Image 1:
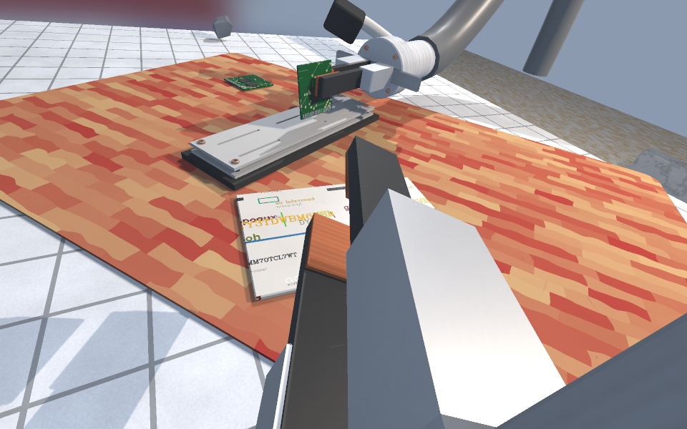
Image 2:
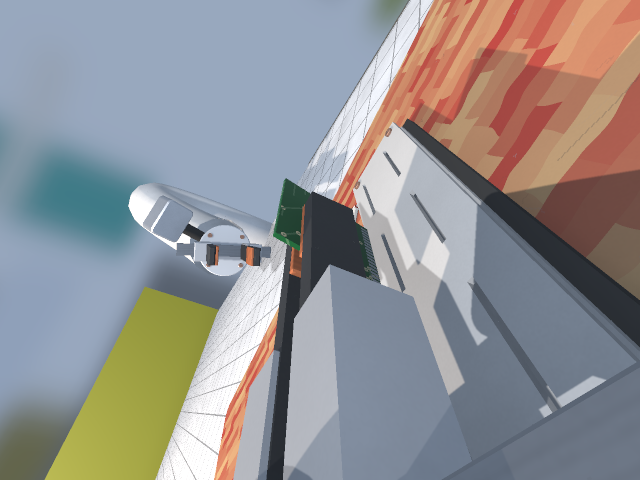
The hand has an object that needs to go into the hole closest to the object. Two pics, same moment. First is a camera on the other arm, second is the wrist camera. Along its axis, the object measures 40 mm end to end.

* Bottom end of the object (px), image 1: (317,114)
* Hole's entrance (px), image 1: (311,126)
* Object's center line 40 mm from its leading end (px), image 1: (314,62)
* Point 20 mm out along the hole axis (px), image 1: (313,103)
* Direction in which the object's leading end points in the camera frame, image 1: [-0.01, 0.83, 0.55]
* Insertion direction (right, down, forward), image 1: [-0.14, 0.77, 0.62]
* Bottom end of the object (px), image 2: (373,258)
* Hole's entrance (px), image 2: (391,258)
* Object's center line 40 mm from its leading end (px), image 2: (281,203)
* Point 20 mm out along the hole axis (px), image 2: (347,239)
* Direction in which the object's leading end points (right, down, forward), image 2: [0.82, 0.48, 0.33]
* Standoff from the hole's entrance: 10 mm
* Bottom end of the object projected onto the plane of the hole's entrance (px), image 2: (394,267)
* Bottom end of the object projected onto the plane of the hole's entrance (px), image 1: (316,124)
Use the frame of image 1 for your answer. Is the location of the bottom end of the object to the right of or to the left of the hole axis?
Right
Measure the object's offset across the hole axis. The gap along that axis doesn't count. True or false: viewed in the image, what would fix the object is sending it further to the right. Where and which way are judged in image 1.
False
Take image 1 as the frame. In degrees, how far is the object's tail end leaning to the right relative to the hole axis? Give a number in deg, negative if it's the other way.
-7
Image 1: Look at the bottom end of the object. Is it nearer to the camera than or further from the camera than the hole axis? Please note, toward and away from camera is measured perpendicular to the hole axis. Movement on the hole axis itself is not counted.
Further
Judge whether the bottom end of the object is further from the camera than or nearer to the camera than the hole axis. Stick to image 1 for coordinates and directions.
Further
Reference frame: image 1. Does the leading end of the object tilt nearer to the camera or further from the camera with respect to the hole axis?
Nearer
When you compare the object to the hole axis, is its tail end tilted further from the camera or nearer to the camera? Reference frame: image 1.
Further
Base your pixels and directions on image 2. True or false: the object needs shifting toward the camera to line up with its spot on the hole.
False
